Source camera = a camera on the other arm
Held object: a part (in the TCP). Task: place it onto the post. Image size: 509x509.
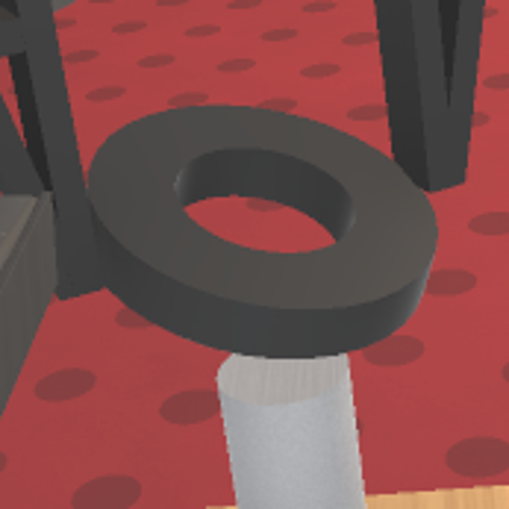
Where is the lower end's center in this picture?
(255, 247)
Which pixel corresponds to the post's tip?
(282, 369)
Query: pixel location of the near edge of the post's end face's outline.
(287, 403)
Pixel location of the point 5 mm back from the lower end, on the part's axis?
(262, 212)
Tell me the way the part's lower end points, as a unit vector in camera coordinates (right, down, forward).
[-0.21, 0.83, 0.52]
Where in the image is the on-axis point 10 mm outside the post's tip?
(272, 296)
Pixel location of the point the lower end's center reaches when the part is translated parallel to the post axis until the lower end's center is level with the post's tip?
(272, 369)
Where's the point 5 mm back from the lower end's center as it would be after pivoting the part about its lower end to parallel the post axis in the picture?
(249, 208)
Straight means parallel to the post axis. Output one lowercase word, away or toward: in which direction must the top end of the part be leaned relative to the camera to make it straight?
away
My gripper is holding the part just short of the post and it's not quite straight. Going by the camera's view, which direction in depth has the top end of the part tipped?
Toward the camera
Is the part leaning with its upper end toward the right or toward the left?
Its upper end is leaning toward the right.
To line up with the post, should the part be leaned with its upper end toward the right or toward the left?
Its upper end should be leaned toward the left.
